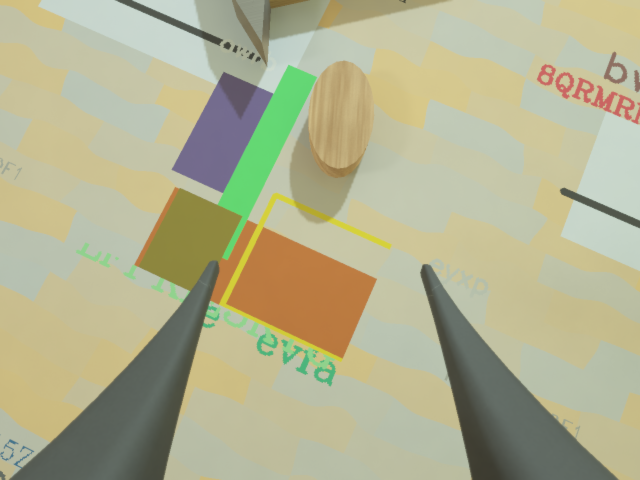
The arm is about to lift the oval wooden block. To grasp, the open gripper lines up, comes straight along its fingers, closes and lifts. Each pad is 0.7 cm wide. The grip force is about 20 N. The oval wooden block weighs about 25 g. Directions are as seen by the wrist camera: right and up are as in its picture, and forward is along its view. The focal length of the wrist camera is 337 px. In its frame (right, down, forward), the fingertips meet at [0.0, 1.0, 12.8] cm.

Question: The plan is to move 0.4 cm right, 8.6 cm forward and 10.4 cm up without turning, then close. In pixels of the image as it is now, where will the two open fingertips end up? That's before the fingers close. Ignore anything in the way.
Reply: [266, 91] and [387, 93]

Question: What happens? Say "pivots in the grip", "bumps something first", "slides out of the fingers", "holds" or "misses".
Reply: holds

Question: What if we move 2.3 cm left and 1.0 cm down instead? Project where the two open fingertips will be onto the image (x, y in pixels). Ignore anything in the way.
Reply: [159, 291] and [362, 294]

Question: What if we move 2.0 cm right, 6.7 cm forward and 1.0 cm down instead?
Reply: [288, 274] and [420, 276]
